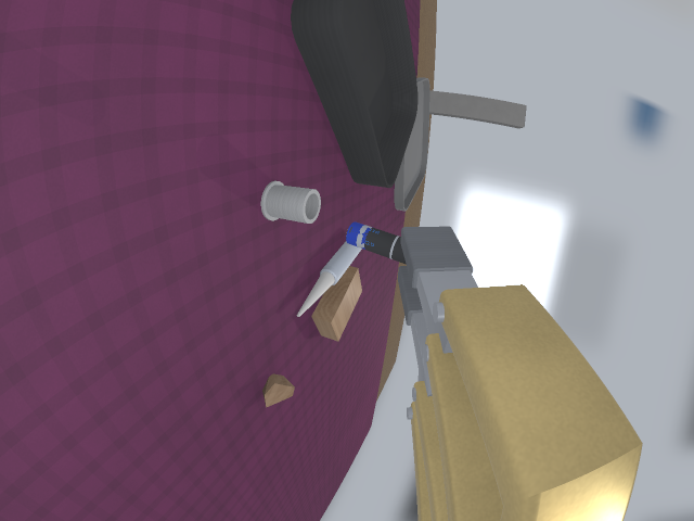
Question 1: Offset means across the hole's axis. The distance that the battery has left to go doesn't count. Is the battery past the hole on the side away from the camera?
No
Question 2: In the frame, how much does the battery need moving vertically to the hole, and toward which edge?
8.8 mm, toward the top edge
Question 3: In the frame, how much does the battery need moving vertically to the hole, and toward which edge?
8.8 mm, toward the top edge
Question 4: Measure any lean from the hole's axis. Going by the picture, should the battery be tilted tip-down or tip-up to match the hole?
tip-down
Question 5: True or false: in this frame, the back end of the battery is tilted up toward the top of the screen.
False
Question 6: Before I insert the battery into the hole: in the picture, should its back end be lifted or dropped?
Lifted
